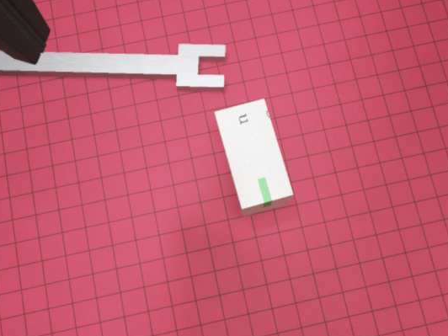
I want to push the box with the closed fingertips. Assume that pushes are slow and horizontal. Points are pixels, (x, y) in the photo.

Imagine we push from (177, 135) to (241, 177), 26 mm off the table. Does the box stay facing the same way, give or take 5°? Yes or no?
No
